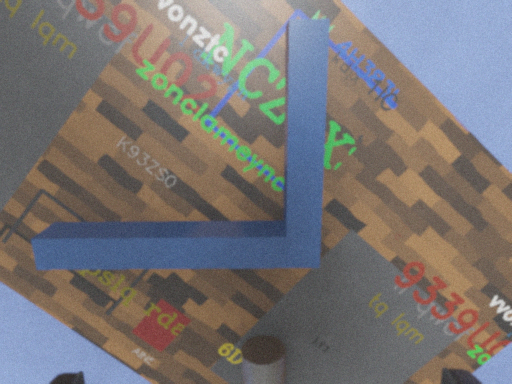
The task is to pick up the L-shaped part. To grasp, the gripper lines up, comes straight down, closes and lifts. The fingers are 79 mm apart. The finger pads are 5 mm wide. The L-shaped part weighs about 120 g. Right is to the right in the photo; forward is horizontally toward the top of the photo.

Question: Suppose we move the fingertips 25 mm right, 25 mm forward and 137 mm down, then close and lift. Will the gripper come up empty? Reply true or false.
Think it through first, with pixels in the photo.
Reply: Open fingertips: (233, 154) and (378, 152)
Their height above the table: 16 mm
Way in: clear.
The fingers overlap it by 11 mm from their tips.
Width at the pads: 18 mm
Once gripped, the pads press on it head-on.
Weight: about 120 g
Center of mass: (228, 201), 50 mm horizontally from the middle of where it's gripped
The pads can hold that.
Answer: false

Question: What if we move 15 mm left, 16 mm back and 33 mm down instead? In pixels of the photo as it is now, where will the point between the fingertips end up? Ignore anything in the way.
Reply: (214, 343)

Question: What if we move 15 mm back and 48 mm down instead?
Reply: (260, 309)
